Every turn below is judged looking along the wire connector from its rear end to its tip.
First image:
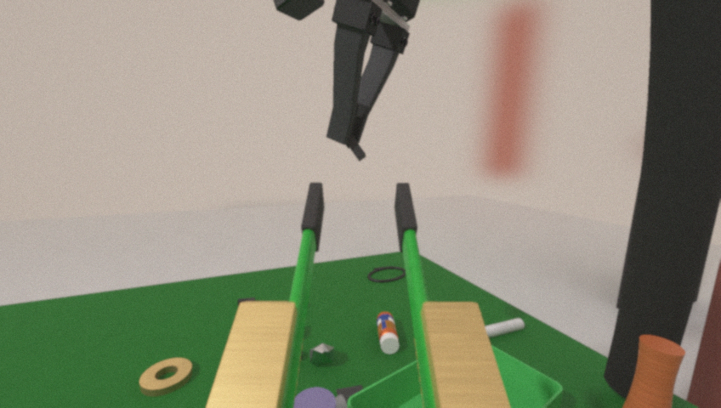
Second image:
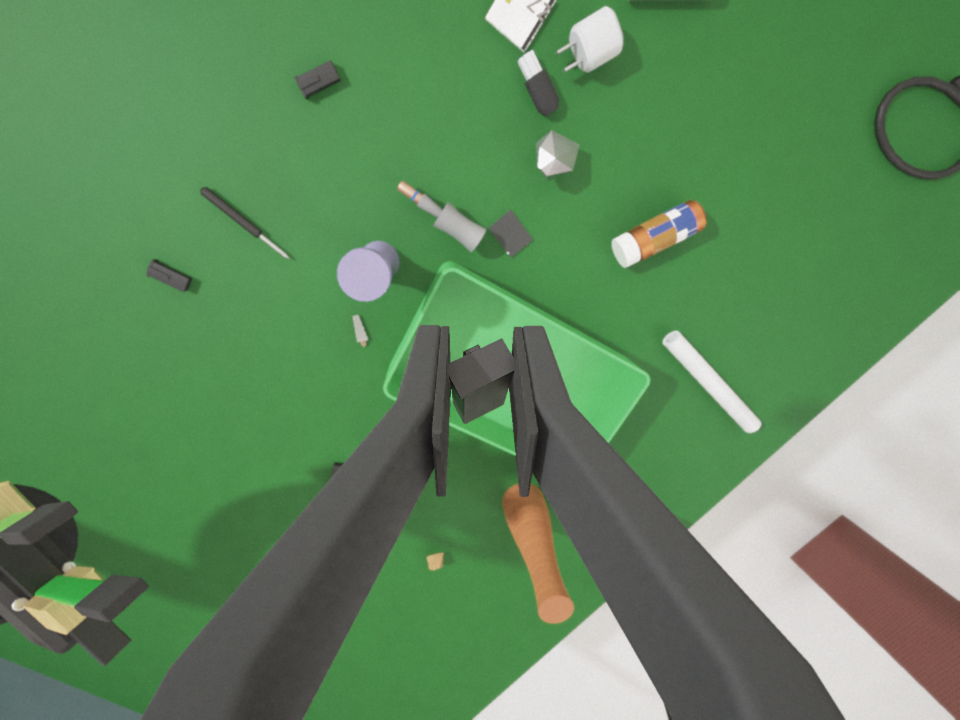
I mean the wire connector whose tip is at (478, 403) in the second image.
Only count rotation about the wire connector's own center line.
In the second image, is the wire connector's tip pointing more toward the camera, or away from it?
away
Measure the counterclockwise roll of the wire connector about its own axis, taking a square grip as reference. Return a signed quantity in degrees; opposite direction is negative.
+28
